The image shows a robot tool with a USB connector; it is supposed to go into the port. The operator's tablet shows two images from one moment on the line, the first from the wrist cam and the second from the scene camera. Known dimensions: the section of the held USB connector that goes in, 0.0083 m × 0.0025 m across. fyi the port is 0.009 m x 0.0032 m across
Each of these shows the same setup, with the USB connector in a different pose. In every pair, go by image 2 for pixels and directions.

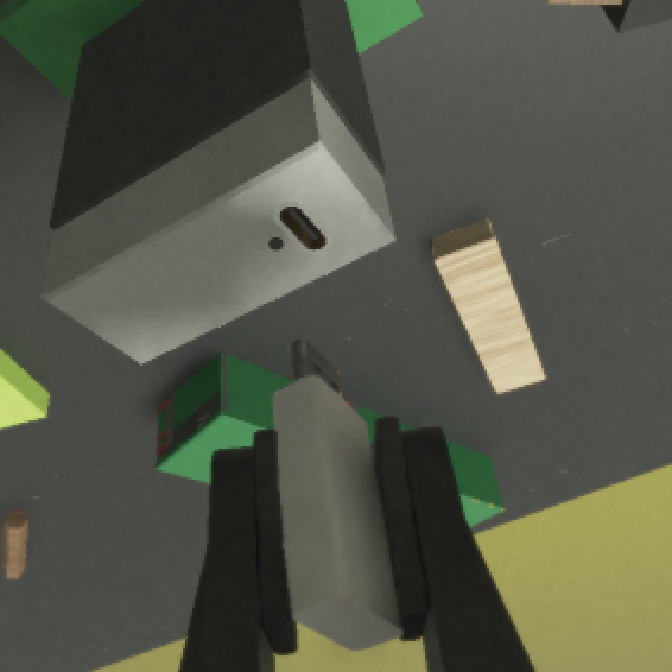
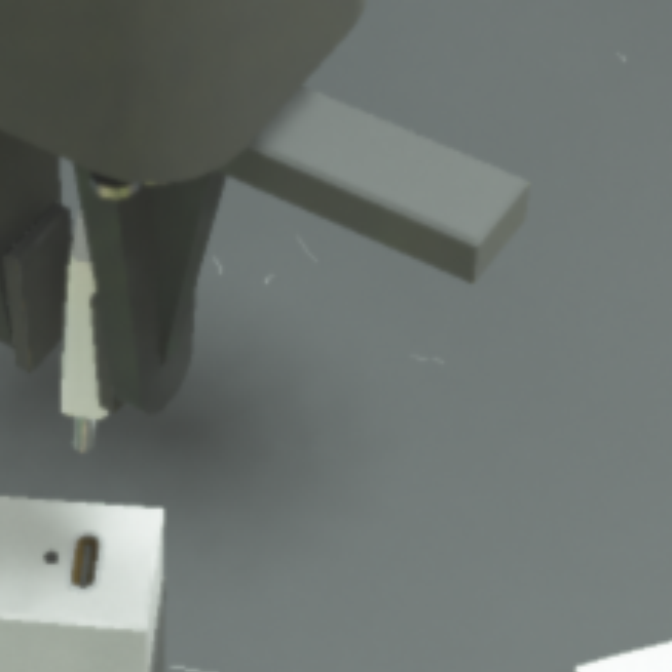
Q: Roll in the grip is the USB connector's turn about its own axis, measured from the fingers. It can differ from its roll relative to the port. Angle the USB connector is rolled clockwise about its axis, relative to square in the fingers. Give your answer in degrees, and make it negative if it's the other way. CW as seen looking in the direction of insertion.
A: -28.2

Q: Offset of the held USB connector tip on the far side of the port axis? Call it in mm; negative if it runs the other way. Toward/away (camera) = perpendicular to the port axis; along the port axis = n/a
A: 1.7

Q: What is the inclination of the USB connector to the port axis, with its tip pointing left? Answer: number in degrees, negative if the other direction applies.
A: 4.0

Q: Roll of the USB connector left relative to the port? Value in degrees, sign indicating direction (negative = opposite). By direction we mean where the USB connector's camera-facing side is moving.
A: 0.0

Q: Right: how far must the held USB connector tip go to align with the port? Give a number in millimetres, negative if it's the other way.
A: -0.5
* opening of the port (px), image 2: (85, 561)

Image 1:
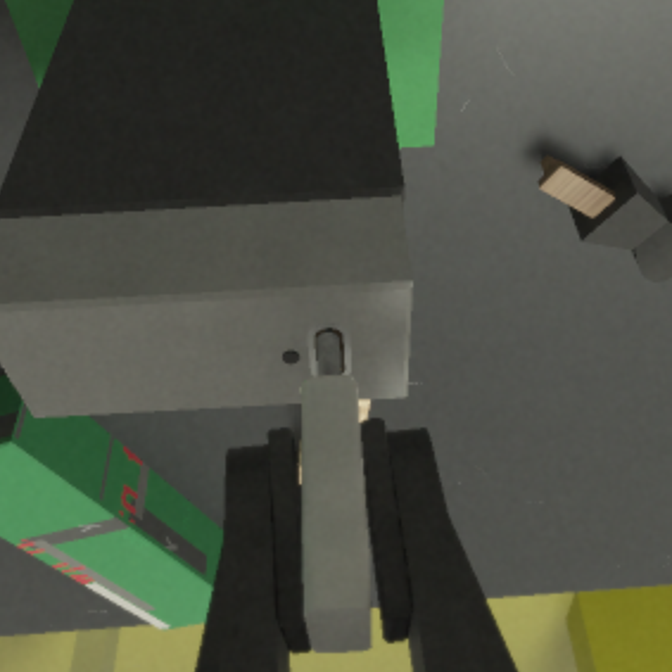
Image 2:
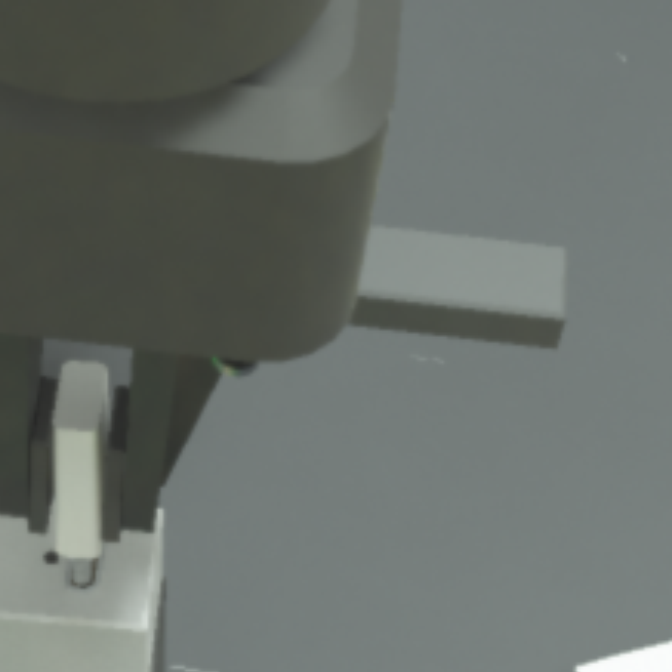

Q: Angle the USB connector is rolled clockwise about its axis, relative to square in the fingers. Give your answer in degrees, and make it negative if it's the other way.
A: 0.2

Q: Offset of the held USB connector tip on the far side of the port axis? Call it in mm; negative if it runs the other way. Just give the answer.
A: 0.0

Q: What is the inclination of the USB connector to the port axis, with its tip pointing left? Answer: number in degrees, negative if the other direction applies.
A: 0.0

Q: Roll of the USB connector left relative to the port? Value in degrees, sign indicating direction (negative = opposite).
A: 0.0

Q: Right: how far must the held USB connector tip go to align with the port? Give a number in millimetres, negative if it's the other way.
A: 0.1
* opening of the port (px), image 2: (85, 561)

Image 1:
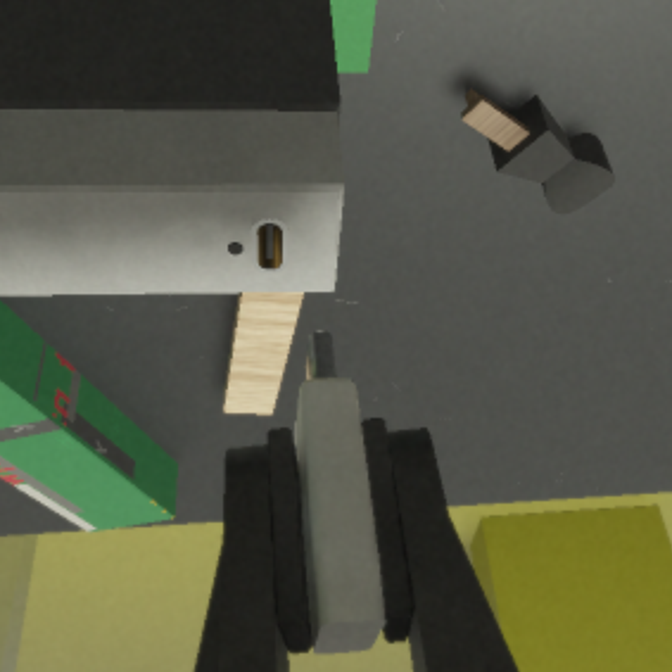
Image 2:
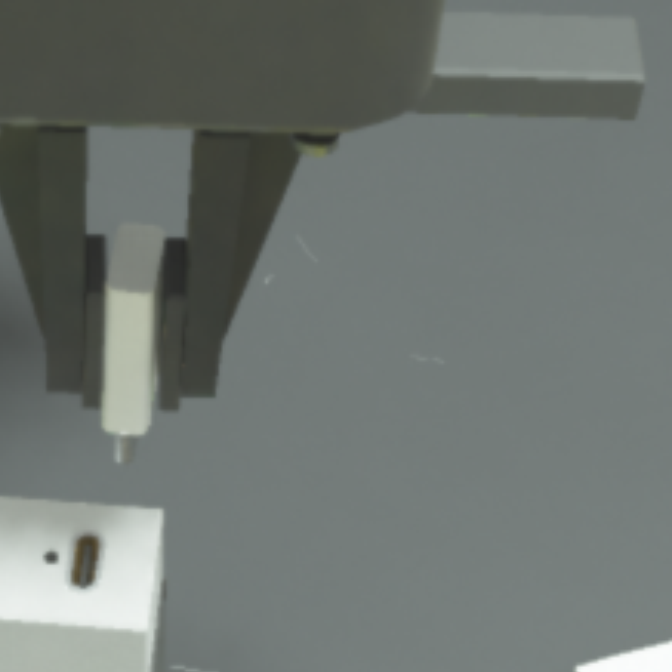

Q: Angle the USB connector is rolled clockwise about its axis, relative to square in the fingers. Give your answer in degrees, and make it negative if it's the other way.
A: 7.4

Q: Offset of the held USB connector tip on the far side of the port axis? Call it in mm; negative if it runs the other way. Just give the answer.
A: 3.5

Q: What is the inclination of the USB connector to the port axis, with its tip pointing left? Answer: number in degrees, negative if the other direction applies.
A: 2.0

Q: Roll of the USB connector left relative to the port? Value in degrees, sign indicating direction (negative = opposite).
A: 1.7

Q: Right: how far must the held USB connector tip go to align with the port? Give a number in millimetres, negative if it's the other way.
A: -5.6
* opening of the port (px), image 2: (85, 561)
